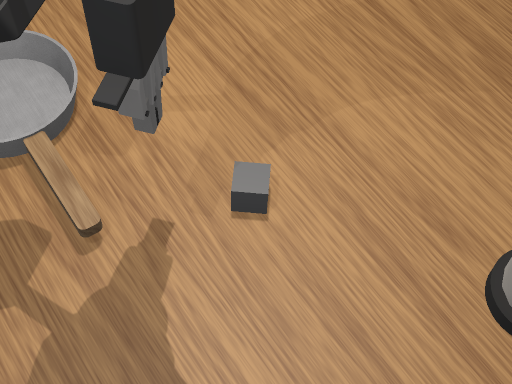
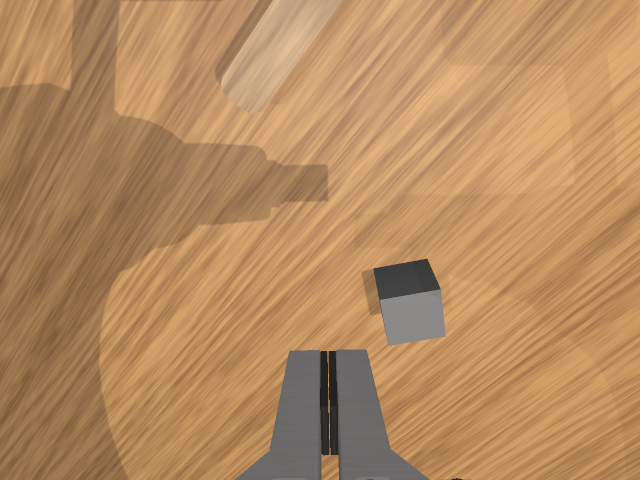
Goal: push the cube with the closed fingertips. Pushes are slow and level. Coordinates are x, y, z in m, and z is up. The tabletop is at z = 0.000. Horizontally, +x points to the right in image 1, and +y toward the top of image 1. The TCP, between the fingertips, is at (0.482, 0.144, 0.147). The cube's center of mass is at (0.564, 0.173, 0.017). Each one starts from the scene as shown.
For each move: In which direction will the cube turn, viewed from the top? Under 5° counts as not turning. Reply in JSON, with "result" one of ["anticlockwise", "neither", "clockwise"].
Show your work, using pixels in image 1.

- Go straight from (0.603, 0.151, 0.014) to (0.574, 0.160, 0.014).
Center of mass: (250, 187)
Path: (292, 209) to (261, 201)
Looking along the push, its line passes 0.010 m left of the center of mass.
Pushing on the left turns it clockwise.
Answer: {"result": "clockwise"}

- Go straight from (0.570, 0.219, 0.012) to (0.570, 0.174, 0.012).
Center of mass: (250, 187)
Path: (256, 151) to (257, 189)
Looking along the push, its line passes 0.006 m left of the center of mass.
Pushing on the left turns it clockwise.
Answer: {"result": "clockwise"}

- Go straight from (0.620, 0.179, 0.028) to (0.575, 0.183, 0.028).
Center of mass: (250, 187)
Path: (310, 176) to (262, 172)
Looking along the push, its line passes 0.011 m right of the center of mass.
Pushing on the right turns it counterclockwise.
Answer: {"result": "anticlockwise"}

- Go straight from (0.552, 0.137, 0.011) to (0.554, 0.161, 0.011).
Center of mass: (250, 187)
Path: (237, 223) to (239, 201)
Looking along the push, its line passes 0.009 m left of the center of mass.
Pushing on the left turns it clockwise.
Answer: {"result": "clockwise"}

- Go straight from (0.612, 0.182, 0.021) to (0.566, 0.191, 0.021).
Center of mass: (250, 187)
Path: (301, 178) to (253, 170)
Looking along the push, its line passes 0.017 m right of the center of mass.
Pushing on the right turns it counterclockwise.
Answer: {"result": "anticlockwise"}

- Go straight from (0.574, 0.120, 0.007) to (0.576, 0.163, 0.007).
Center of mass: (250, 187)
Path: (261, 242) to (262, 202)
Looking along the push, its line passes 0.012 m right of the center of mass.
Pushing on the right turns it counterclockwise.
Answer: {"result": "anticlockwise"}
